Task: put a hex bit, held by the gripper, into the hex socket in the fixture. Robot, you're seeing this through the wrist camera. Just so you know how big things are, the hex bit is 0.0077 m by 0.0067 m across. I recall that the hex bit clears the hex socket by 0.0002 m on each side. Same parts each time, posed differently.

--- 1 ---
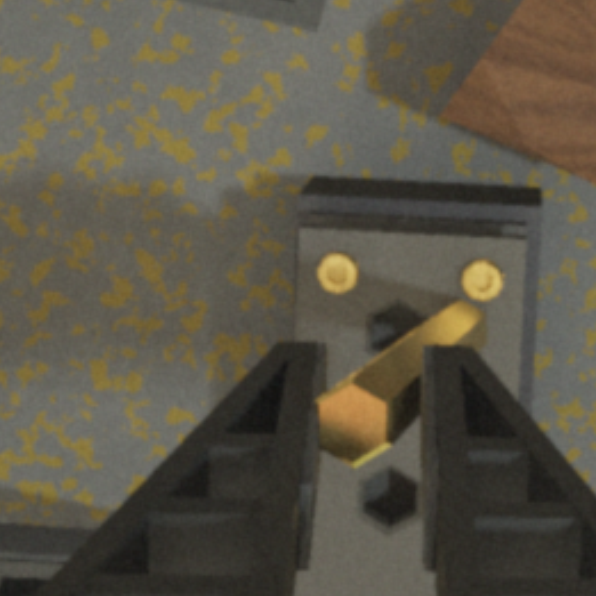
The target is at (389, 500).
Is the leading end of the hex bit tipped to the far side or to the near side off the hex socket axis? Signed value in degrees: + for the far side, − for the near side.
8
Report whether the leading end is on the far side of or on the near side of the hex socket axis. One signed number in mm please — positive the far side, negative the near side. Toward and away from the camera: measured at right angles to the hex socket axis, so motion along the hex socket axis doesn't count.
-25.0
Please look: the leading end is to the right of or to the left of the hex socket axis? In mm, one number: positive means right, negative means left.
4.9
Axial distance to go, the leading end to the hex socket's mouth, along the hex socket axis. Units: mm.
0.7 mm

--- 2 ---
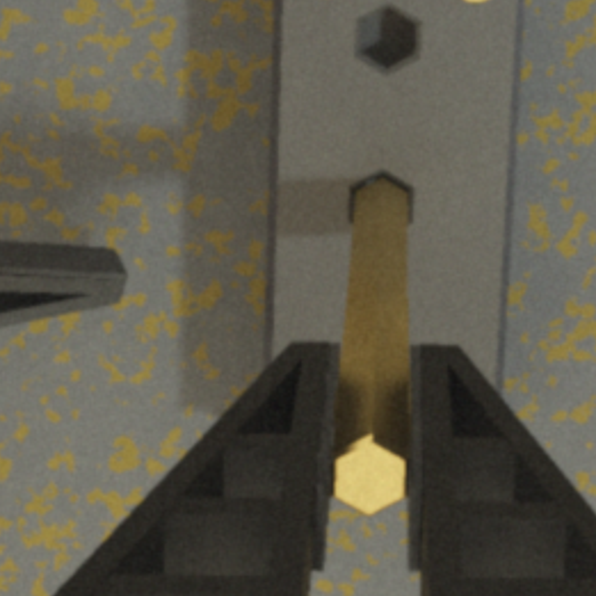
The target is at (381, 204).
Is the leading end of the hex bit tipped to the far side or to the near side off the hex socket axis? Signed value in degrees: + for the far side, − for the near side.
0
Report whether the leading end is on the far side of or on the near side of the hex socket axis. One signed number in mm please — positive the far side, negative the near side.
0.0
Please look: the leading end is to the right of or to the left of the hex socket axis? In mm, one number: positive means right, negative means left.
0.0
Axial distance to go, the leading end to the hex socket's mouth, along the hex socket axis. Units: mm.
0.1 mm

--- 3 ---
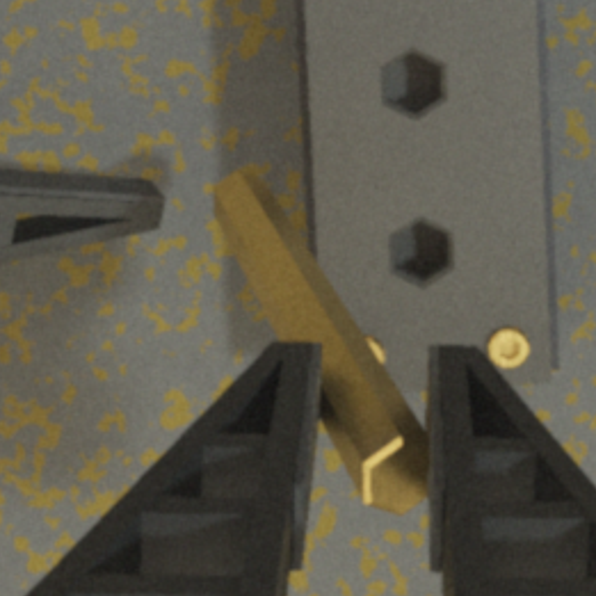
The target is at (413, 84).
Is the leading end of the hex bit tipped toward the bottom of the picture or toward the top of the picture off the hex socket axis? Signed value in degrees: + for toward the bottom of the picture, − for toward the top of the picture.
-9
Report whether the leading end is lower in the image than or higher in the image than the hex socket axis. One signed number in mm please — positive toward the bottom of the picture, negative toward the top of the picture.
14.3
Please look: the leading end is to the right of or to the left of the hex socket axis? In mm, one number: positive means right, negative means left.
-22.8
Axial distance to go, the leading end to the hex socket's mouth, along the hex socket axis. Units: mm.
Hard to tell when looking along the axis: probably 0 to 9 mm. A look from the side would settle it.

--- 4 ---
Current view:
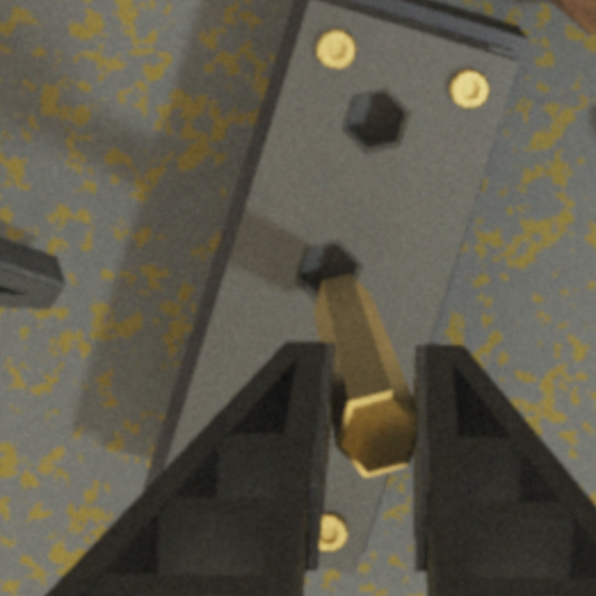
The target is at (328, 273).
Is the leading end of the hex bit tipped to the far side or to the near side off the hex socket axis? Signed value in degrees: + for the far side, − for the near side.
8
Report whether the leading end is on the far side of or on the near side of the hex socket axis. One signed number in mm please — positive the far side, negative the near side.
0.5
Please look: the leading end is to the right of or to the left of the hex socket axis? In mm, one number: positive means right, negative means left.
2.1
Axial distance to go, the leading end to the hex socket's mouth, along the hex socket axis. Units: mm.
11.1 mm

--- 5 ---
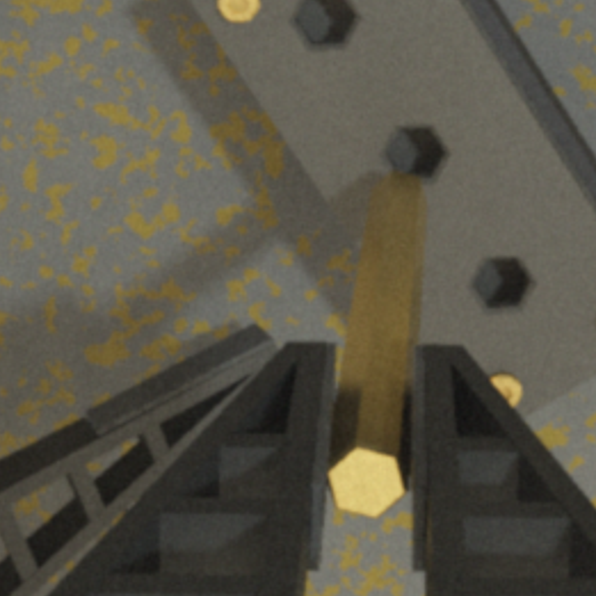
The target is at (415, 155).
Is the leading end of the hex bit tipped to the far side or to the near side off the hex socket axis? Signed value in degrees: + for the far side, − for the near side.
-1
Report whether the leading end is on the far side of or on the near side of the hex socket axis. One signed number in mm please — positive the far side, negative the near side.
3.5
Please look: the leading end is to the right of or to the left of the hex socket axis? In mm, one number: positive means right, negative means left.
-1.8
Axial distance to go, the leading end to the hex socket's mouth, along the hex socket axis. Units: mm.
6.9 mm

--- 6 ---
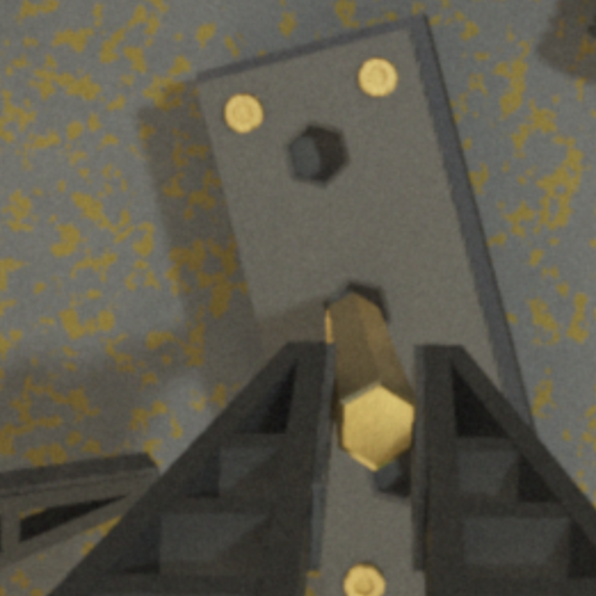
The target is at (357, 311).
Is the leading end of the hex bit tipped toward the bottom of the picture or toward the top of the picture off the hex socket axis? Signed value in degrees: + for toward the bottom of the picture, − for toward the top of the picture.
2
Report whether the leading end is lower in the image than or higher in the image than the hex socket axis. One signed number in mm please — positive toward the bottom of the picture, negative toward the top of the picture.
-0.1
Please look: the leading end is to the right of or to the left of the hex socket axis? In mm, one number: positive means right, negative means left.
0.1
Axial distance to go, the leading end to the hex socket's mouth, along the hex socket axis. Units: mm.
Hard to tell when looking along the axis: probably 0 to 17 mm. A look from the side would settle it.

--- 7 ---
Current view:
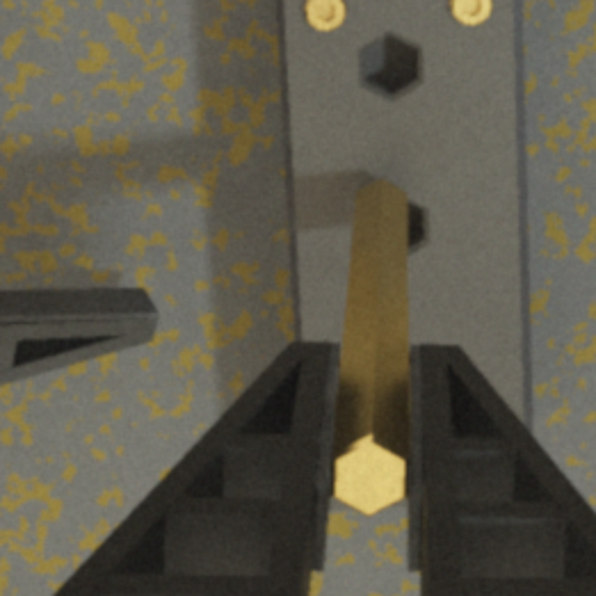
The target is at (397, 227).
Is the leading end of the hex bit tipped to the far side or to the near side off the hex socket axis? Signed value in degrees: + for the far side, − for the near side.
0
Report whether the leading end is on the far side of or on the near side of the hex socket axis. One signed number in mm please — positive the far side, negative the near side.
-4.6
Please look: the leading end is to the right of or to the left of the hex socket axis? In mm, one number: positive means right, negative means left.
-2.3
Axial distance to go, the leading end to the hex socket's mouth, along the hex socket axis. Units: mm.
4.3 mm
